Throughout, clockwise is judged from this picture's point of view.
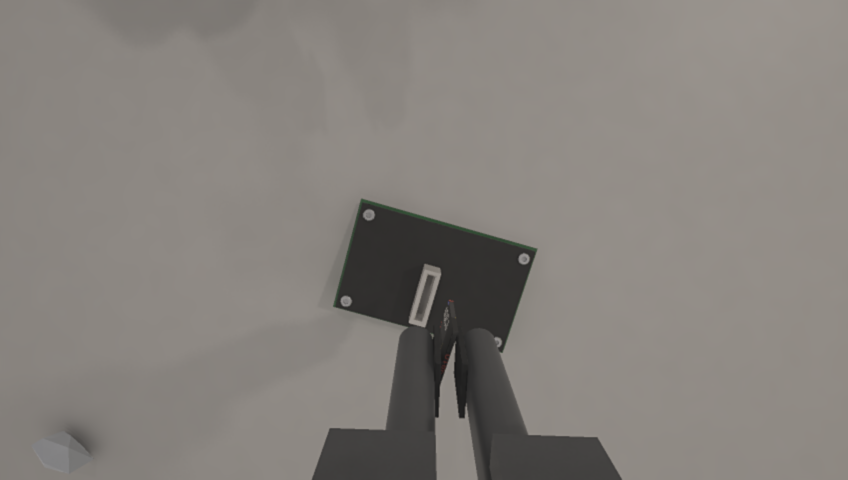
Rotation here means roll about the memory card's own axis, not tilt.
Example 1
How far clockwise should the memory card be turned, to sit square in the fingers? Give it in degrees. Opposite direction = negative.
-14
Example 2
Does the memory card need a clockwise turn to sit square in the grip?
No
